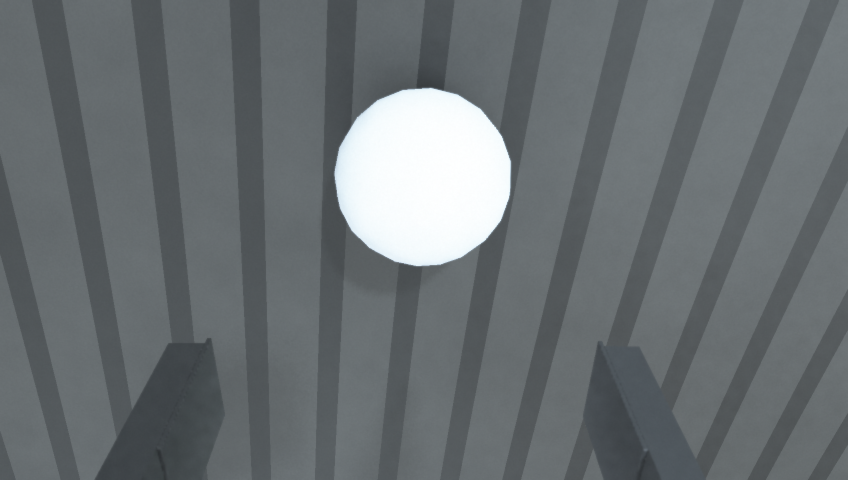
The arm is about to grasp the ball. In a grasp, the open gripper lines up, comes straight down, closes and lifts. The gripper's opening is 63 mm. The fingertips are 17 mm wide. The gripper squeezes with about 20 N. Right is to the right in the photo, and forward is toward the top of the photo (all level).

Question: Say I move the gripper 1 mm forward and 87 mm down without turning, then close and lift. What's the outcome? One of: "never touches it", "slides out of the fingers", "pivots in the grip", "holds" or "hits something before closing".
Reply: holds

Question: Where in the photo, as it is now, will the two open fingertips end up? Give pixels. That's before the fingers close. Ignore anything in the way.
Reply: (300, 170) and (516, 173)
